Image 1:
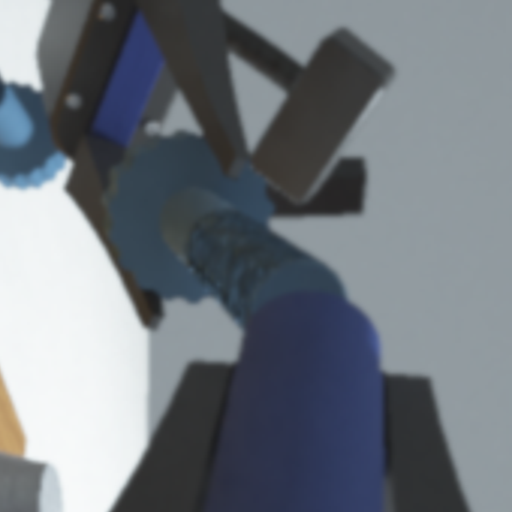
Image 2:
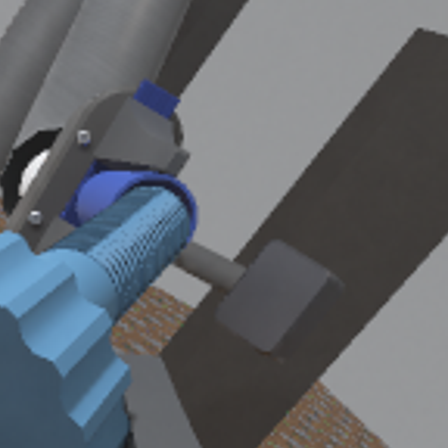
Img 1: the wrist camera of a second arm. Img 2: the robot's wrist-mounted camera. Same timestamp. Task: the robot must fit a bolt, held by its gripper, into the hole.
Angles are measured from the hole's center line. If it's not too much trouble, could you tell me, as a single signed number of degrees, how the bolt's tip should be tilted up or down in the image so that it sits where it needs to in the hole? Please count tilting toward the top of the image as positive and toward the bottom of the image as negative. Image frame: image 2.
-9°
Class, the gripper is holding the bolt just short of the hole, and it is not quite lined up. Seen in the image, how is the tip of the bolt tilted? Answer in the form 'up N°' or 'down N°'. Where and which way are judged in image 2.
up 9°
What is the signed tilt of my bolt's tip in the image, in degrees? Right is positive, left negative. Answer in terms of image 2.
24°
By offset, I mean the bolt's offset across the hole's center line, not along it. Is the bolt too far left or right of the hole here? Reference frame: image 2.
left
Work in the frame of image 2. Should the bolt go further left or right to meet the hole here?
right
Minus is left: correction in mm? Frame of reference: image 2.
3.6 mm
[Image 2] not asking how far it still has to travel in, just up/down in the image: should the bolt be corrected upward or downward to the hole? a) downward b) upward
b
